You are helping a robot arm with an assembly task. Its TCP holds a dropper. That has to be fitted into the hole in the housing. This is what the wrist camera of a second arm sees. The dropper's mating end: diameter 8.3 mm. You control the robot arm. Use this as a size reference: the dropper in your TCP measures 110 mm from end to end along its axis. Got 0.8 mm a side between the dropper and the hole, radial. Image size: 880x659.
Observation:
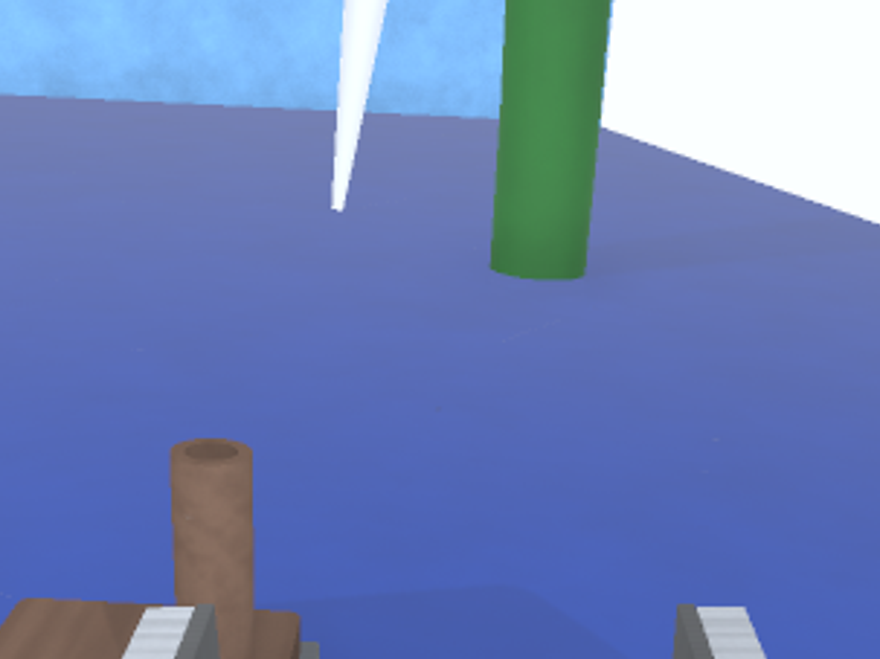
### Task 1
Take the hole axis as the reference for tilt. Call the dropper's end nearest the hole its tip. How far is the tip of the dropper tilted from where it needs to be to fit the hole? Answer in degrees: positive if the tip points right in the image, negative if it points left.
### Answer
-7°
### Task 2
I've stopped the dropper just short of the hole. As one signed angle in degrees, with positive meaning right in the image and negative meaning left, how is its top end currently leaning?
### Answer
7°
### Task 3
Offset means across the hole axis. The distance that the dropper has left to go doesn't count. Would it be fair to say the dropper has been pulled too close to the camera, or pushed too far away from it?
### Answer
pulled
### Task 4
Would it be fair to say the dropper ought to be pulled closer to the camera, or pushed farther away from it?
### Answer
pushed
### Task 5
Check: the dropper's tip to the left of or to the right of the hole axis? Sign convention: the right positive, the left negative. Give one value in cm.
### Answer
2.05
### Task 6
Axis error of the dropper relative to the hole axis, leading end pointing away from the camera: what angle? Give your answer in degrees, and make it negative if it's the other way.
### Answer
-1
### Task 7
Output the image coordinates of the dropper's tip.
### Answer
[337, 209]
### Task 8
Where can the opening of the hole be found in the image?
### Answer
[211, 451]
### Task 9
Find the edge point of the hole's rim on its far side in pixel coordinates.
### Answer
[212, 442]
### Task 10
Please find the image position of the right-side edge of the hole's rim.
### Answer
[238, 451]
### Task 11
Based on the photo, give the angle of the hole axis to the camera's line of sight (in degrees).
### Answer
71°
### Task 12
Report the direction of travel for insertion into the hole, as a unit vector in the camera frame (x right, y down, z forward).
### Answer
[-0.07, 0.90, 0.44]
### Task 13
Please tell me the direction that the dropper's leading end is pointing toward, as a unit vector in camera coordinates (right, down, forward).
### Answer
[-0.18, 0.90, 0.40]
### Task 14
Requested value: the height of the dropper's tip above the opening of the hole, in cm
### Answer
4.92 cm
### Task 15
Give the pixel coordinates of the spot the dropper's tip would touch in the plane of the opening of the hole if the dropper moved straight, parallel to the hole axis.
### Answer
[331, 518]
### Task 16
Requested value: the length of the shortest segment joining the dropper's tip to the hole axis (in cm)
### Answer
3.80 cm
